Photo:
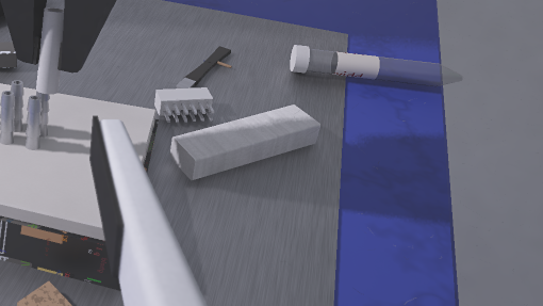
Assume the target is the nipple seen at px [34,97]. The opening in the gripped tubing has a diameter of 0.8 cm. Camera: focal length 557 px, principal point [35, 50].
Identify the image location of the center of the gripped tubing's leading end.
[47, 90]

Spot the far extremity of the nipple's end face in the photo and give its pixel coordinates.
[34, 95]

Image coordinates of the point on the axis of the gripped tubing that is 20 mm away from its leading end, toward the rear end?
[51, 52]

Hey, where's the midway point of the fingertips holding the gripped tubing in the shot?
[48, 66]

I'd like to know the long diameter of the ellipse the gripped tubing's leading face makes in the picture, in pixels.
22 px

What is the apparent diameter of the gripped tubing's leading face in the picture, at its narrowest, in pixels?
8 px

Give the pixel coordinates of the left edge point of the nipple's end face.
[28, 97]

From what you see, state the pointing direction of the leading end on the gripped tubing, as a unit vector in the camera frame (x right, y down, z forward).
[-0.09, 0.95, 0.29]

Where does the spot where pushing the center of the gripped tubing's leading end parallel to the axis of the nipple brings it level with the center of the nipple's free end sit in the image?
[46, 95]

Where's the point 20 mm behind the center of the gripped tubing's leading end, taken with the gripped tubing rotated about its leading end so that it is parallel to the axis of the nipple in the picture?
[49, 52]

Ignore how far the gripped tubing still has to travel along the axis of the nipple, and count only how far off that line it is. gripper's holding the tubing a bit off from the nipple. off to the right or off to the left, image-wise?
to the right

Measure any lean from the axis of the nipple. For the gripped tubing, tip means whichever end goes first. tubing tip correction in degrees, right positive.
3

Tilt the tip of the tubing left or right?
Right

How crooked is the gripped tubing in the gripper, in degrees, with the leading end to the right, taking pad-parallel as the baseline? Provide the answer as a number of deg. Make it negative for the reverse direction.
0

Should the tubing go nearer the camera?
Yes

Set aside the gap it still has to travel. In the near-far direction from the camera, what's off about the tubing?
It's too far from the camera.

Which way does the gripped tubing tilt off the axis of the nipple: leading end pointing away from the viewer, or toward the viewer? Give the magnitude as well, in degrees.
toward, 4 deg
